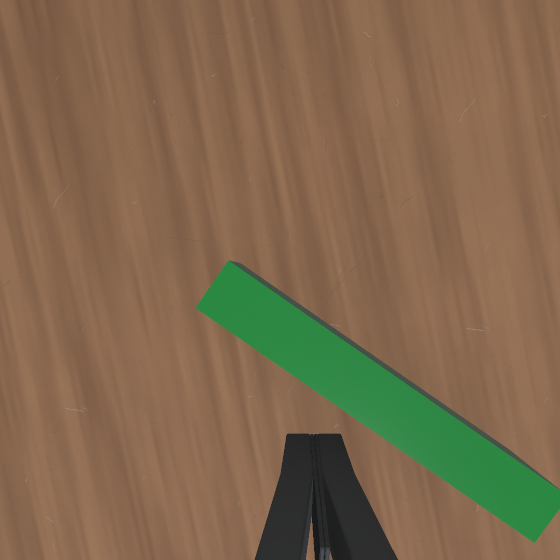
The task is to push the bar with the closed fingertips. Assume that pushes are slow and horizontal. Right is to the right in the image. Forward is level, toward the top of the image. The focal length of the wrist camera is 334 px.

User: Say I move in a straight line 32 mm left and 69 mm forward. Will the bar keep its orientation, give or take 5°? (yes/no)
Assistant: no
